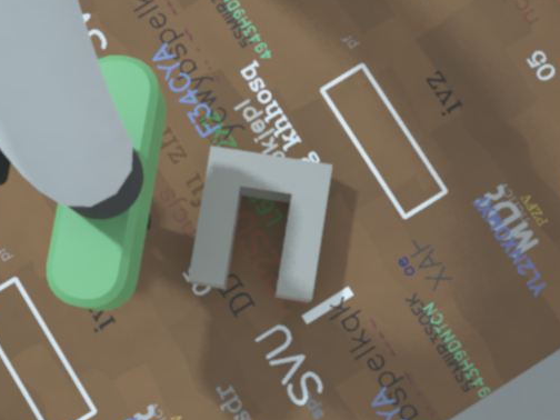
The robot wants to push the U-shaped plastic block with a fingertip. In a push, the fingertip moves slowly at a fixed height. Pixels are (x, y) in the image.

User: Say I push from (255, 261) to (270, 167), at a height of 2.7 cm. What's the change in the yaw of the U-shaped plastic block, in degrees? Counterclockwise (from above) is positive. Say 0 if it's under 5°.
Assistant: 0
